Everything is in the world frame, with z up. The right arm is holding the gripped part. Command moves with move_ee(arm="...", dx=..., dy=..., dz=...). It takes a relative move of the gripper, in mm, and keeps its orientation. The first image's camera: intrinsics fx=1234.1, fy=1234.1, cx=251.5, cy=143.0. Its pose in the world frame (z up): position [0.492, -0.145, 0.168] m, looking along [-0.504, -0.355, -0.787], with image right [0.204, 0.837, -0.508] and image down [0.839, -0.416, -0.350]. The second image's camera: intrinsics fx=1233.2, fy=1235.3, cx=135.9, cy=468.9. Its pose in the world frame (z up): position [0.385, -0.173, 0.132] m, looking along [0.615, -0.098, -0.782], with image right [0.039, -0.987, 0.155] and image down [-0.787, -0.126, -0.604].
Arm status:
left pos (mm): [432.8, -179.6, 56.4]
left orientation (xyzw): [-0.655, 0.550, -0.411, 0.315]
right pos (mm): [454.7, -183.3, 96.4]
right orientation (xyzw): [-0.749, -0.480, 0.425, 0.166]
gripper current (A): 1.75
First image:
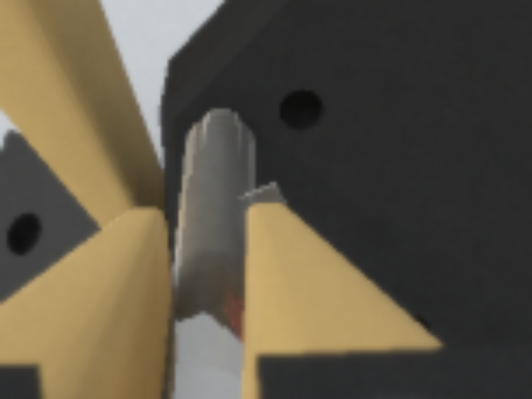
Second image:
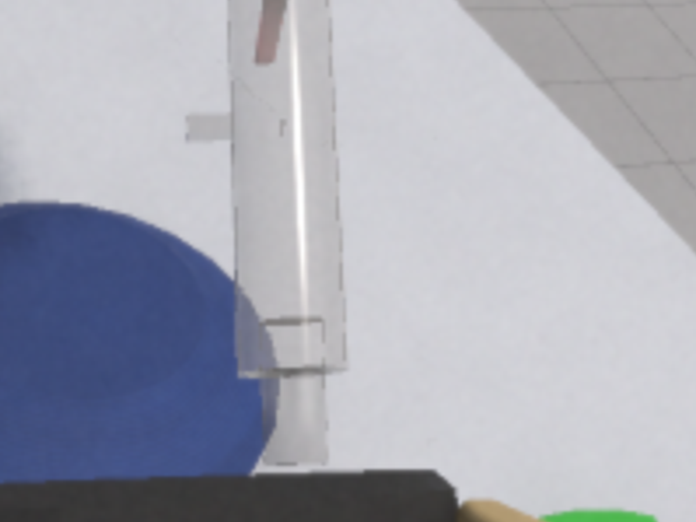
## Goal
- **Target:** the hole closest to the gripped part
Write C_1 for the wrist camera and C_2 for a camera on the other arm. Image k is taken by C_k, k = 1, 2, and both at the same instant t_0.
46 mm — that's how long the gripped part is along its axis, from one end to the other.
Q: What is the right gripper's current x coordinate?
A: 454.7 mm

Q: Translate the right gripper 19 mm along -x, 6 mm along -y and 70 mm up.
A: move_ee(arm="right", dx=-19.0, dy=-6.0, dz=70.0)
